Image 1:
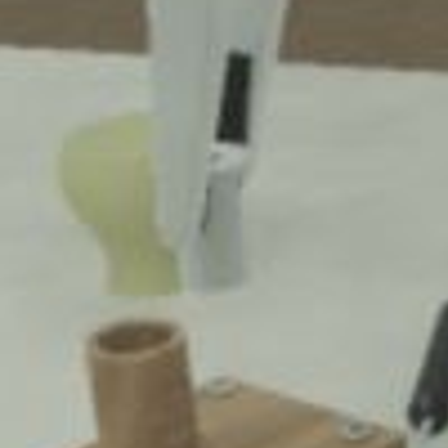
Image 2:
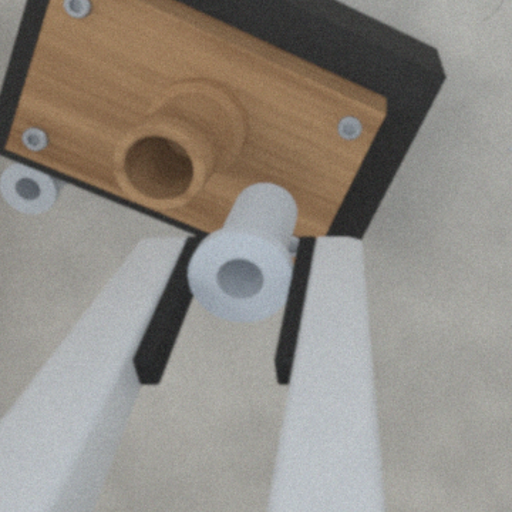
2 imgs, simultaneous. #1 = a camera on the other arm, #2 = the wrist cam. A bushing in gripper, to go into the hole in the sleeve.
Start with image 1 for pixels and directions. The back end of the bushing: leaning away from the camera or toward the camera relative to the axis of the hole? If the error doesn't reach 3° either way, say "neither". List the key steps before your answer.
If it were straight, the bushing would be seen about 68° from end-on
It's seen about 69° from end-on
Its back end leans 69 - 68 = 1° away from the camera, so its tip points toward the camera
=> neither

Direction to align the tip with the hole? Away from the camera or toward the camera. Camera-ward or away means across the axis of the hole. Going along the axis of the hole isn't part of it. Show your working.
Image 1: tip at x=214, y=280, hole at x=134, y=336
Image 2: tip at x=265, y=211, hole at x=158, y=169
Let g be the gap along the axis, d the offset away from image 1's camera, and s the offset to the right in image 1
s ≈ 13.2 mm
In image 1 it looks 7.0 mm out along the axis: 0.92 g + 0.4 d - 0.01 s = 7.0
In image 2 it looks -5.7 mm out along the axis: 0.51 g - 0.79 d + 0.33 s = -5.7
Solving: g = 1.7 mm, d = 13.8 mm
=> toward

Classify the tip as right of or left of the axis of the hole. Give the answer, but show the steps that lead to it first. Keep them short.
Tip at x=214, y=280, hole at x=134, y=336
Gap along the axis ≈ 1.8 mm
Pushed straight in, it lands at x=215, y=290
Its miss has a component of 86.3 px right
Scale that way ≈ 6.56 px/mm
Offset = 86.3 / 6.56 = 13.2 mm
=> right

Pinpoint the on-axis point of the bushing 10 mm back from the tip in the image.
x=208, y=219

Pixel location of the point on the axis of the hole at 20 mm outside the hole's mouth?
x=117, y=210

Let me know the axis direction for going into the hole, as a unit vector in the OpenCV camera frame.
[0.13, 0.89, 0.44]

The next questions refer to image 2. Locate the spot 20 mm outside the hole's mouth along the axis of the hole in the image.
x=103, y=227

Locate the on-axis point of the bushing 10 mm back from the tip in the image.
x=254, y=242

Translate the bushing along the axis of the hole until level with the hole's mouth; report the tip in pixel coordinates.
x=268, y=206

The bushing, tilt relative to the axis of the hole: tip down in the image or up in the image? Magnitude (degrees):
0°
